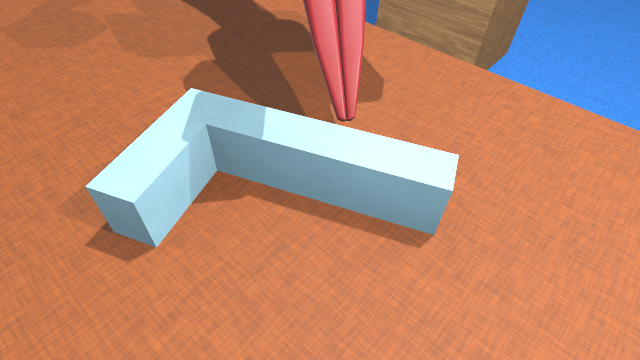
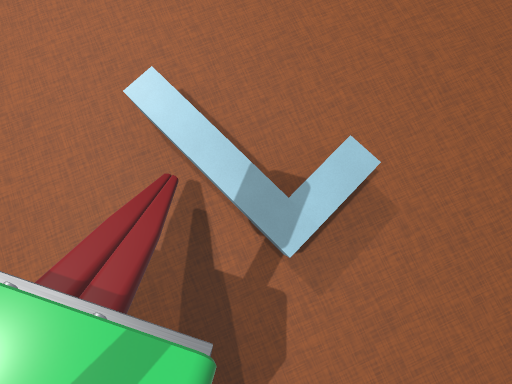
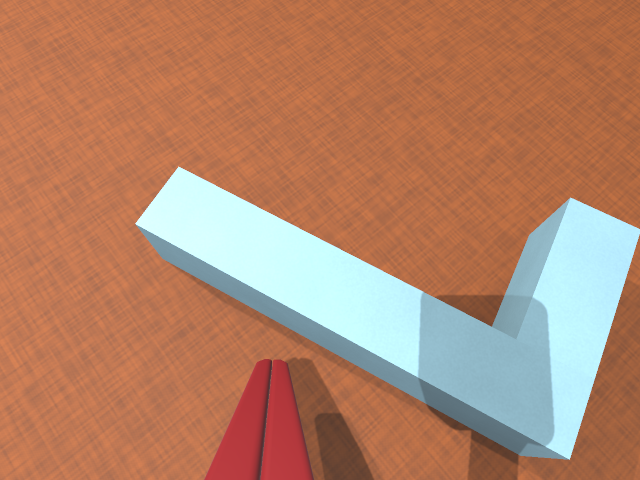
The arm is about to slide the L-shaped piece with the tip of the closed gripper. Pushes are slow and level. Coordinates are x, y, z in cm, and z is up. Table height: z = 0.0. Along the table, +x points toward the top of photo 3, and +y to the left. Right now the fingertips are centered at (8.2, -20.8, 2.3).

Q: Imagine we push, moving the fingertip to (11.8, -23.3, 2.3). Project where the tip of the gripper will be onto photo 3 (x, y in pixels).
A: (353, 251)

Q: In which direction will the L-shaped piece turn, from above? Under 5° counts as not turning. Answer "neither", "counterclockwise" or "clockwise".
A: clockwise

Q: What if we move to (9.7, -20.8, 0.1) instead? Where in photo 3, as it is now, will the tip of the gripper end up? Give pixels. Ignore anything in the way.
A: (277, 329)

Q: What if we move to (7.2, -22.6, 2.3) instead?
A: (332, 401)
